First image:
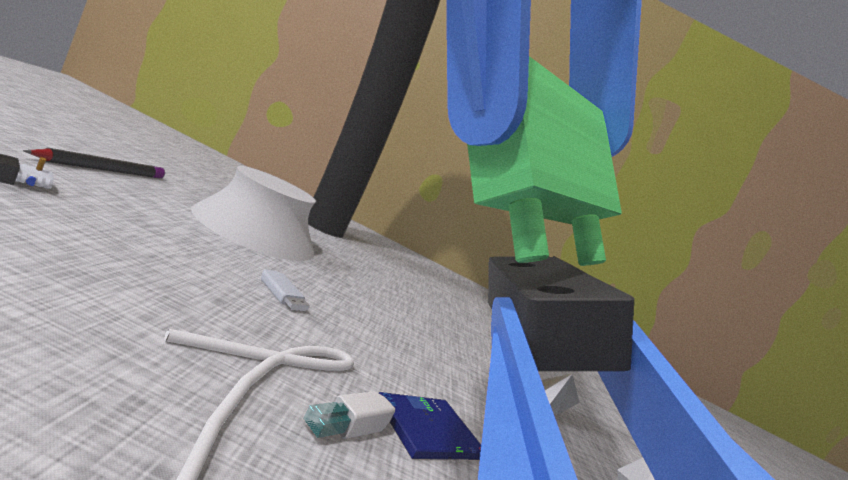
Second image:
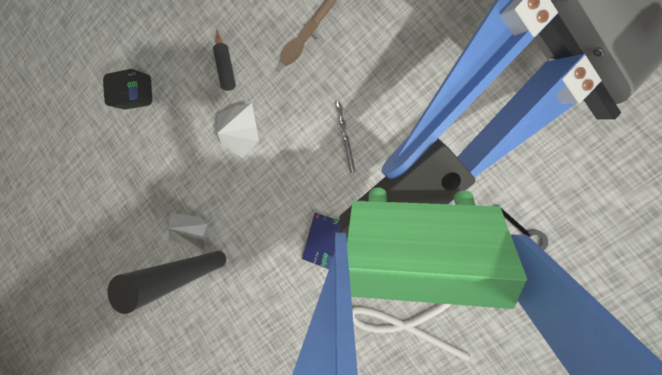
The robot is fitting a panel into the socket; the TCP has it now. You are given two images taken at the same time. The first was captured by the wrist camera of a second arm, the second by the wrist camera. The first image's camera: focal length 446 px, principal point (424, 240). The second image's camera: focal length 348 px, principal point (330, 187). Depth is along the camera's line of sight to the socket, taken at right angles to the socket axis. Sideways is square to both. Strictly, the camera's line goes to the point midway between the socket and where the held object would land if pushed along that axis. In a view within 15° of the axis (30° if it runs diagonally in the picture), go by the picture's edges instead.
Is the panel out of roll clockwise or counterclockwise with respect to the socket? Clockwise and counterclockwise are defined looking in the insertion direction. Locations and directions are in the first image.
Clockwise
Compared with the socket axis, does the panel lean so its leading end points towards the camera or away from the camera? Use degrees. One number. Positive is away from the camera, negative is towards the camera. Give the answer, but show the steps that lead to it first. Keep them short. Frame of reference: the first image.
If it were straight, the panel would be seen about 81° from end-on
It's seen about 95° from end-on
Its tail end leans 95 - 81 = 14° away from the camera, so its leading end points towards the camera
=> -14
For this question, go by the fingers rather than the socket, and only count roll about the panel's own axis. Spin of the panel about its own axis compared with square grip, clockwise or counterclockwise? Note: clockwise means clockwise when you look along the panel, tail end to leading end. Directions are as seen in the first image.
Counterclockwise
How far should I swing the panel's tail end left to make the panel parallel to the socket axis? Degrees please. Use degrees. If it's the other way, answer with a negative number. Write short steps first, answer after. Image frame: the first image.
Leading end at (565, 262)
50 mm back along its center line: (540, 100)
If it were straight, that would be at (572, 81)
The difference has a component of 31.0 px left
At about 3.6 px/mm, that's 31.0 / 3.6 = 8.6 mm
Its tail end leans asin(8.6 / 50) = 10° that way, so its leading end points right
=> -10
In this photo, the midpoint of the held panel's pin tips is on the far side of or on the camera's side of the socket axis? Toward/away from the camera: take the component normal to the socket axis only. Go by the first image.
Camera's side
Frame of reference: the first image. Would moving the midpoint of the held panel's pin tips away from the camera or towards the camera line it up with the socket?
Away
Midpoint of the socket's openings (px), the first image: (536, 275)
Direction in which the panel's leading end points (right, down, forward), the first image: [0.10, 0.98, -0.17]
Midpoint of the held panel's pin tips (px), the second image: (419, 195)
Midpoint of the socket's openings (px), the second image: (418, 207)
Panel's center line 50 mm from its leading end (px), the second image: (429, 283)
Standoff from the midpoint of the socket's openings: 4.7 mm
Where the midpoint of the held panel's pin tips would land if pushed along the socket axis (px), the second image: (417, 191)
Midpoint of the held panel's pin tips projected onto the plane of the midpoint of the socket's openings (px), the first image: (565, 278)
